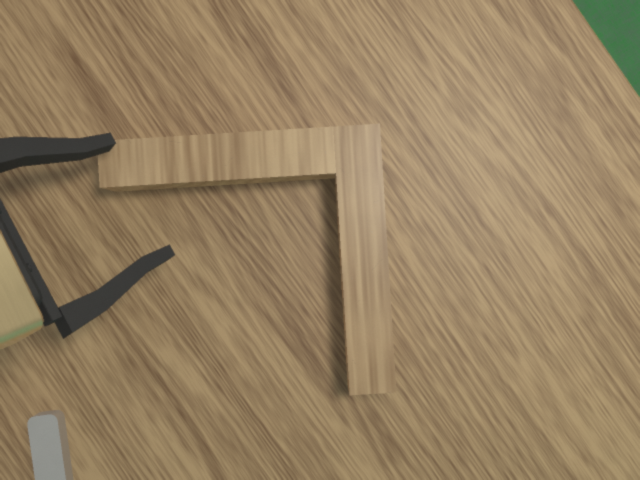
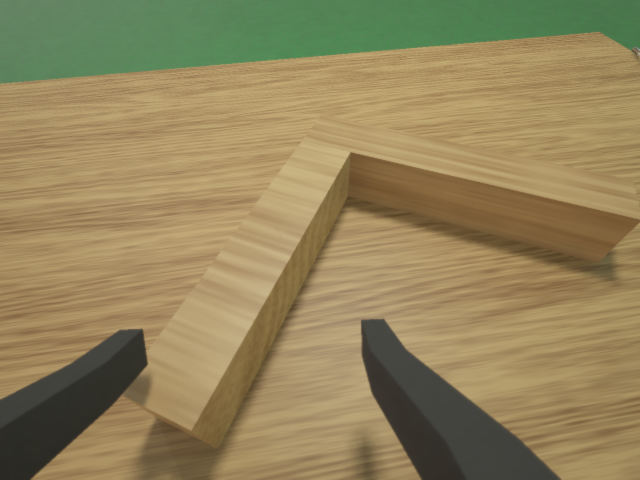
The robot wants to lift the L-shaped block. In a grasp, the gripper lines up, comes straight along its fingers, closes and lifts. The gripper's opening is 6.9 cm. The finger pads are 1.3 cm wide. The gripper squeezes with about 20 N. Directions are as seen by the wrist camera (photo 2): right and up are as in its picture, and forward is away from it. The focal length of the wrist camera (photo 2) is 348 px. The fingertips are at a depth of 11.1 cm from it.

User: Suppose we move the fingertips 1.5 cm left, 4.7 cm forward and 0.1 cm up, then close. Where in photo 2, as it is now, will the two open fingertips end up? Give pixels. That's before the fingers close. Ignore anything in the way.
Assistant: (164, 313) and (316, 307)

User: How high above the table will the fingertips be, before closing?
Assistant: 1.1 cm

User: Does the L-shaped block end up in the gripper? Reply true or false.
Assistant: true
